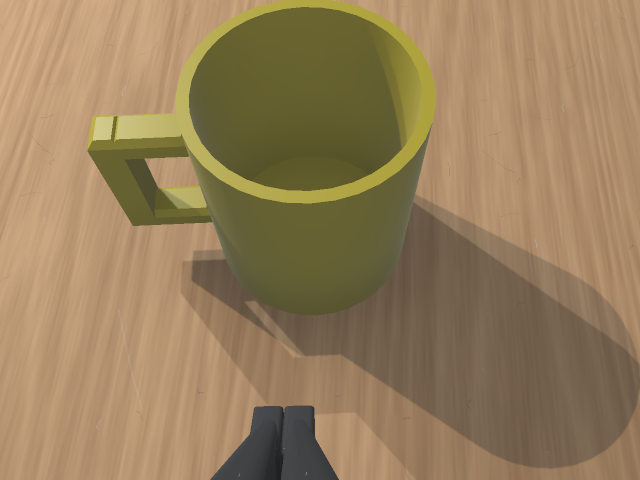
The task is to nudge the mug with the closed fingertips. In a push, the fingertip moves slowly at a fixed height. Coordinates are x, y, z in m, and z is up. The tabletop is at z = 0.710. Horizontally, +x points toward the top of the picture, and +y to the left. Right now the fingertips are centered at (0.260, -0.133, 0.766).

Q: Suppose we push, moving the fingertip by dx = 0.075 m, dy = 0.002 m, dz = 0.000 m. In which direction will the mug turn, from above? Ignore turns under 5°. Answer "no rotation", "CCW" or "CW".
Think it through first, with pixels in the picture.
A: The push goes from (285, 425) to (283, 162).
In the picture, it goes mostly up.
The center of mass is at (291, 182). Projected to the push's height, it's at (286, 143).
The push's line passes through the center of mass.
Pushing up, through the center of mass, slides it with almost no turn.
Answer: no rotation
